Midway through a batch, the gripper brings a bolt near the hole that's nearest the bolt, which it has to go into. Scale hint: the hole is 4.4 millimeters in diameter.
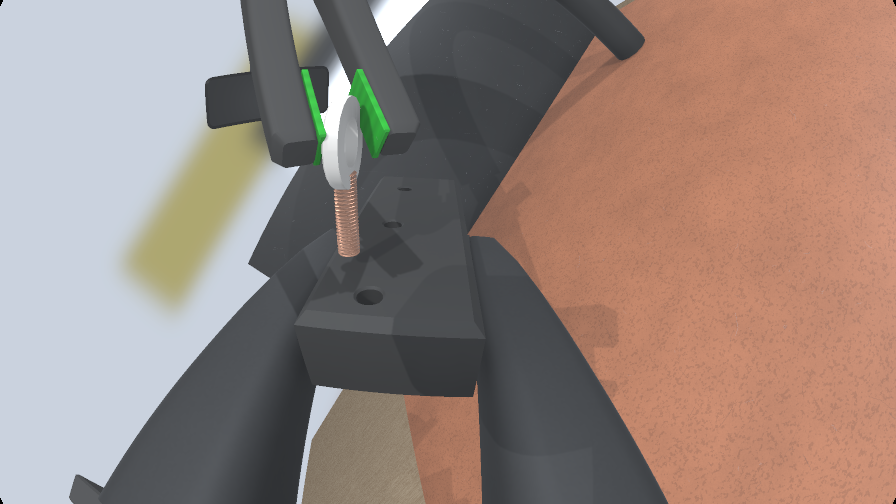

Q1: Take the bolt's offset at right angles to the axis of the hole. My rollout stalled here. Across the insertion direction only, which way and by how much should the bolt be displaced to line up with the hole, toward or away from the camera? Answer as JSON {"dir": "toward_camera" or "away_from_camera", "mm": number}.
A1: {"dir": "toward_camera", "mm": 9.1}

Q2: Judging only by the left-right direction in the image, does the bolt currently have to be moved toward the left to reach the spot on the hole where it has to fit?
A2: No

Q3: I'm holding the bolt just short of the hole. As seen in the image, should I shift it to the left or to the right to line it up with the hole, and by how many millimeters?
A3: To the right, 2.8 mm

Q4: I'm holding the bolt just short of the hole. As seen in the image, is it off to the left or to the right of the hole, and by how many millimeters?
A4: To the left, 2.8 mm
